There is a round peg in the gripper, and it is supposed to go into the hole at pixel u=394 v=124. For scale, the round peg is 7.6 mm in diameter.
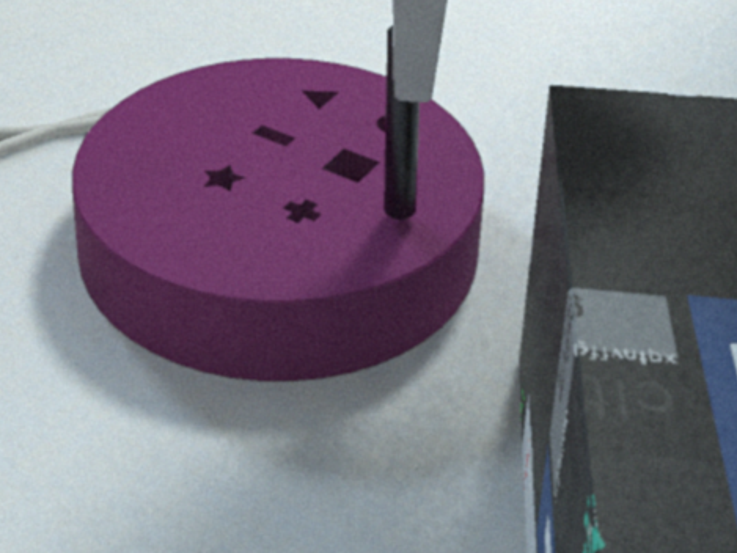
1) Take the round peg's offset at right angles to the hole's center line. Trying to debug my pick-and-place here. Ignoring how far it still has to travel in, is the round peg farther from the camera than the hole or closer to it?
Closer
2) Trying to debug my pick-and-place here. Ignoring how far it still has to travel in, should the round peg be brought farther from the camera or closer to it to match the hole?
Farther
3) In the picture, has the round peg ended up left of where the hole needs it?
No
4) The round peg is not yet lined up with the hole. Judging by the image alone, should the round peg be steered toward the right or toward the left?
Toward the left
